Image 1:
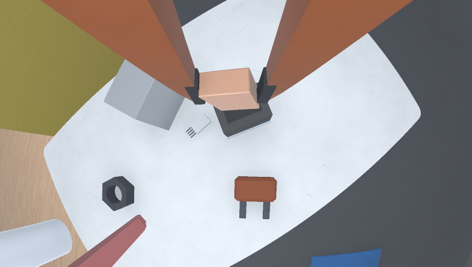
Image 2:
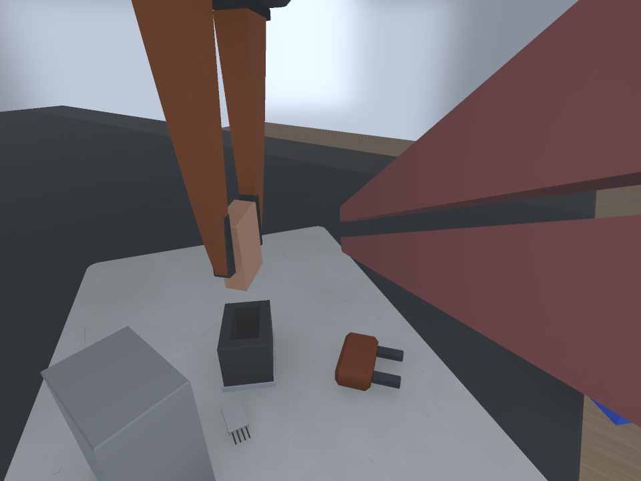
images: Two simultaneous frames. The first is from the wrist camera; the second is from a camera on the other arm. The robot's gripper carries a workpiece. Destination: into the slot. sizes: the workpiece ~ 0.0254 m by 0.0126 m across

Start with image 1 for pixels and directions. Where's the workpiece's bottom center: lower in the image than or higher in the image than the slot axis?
Lower

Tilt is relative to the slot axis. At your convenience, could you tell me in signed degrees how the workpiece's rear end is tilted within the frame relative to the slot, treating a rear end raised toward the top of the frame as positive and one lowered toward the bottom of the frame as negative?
-2.5°

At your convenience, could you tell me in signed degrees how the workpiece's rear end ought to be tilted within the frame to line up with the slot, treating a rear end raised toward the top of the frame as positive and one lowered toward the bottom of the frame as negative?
+2.5°

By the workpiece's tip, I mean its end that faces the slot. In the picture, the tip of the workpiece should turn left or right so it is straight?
left

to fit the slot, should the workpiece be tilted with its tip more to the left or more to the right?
left

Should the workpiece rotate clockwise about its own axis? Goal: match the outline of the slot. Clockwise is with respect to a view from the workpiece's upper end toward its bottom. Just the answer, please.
No

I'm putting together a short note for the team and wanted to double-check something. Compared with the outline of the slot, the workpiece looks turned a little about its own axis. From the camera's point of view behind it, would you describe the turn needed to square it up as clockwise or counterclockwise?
Counterclockwise
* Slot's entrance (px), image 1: [241, 107]
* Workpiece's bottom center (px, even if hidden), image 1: [239, 100]
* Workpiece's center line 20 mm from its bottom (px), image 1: [233, 93]
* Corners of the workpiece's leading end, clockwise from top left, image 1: [222, 93], [257, 90], [258, 107], [222, 110]
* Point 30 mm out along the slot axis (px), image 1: [239, 97]
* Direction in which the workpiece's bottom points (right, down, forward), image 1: [0.19, 0.06, 0.98]
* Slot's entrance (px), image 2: [245, 322]
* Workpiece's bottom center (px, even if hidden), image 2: [245, 275]
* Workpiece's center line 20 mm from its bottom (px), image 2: [240, 248]
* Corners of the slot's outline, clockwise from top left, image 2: [233, 308], [260, 306], [259, 337], [229, 340]
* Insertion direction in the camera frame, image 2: [0.01, 0.88, 0.47]
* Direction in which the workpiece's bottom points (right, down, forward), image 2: [0.00, 0.81, 0.58]
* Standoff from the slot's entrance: 35.5 mm
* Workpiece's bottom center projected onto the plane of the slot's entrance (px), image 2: [251, 322]
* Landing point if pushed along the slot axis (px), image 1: [242, 111]

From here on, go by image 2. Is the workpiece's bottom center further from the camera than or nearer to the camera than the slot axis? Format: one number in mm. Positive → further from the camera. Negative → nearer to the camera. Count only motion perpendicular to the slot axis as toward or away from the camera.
-1.1
